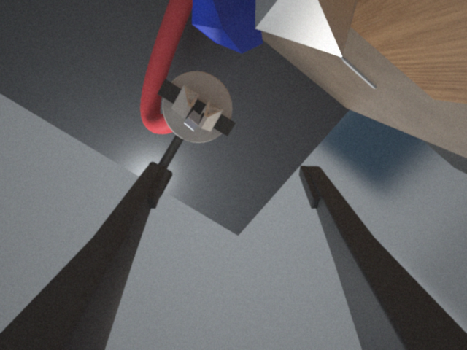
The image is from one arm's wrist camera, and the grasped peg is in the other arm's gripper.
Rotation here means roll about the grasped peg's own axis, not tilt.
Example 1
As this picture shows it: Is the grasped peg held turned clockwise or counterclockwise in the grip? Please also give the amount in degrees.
clockwise, 9°
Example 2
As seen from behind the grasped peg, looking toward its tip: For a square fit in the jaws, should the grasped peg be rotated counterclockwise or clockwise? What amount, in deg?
clockwise, 9°
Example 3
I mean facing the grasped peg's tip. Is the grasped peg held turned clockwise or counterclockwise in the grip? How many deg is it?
clockwise, 9°
